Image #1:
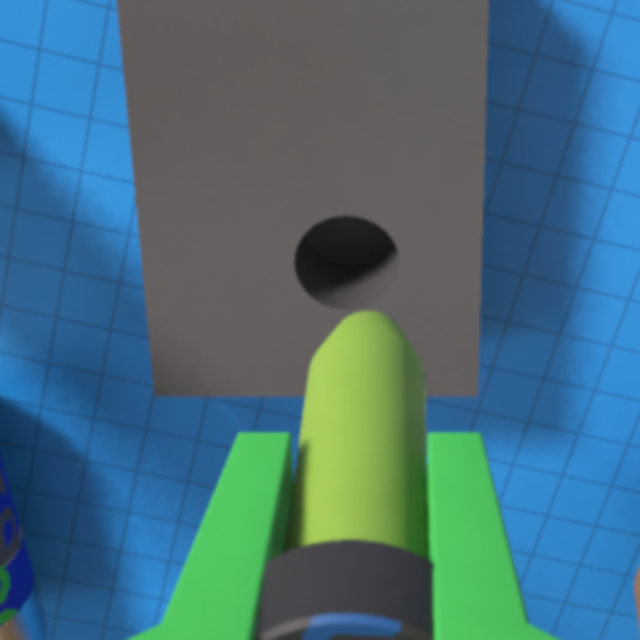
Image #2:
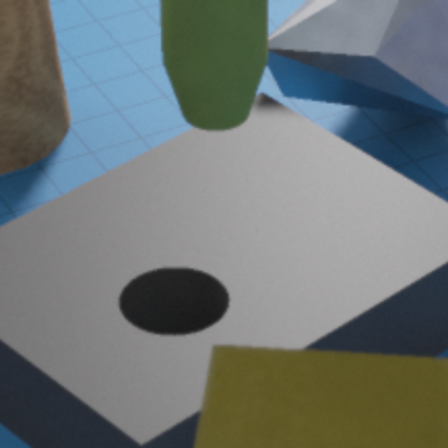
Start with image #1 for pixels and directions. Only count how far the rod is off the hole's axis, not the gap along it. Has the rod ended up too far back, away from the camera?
No
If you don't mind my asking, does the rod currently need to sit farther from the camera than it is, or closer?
farther
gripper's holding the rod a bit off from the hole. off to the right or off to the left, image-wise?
to the right
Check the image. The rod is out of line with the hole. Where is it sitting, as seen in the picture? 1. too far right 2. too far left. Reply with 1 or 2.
1
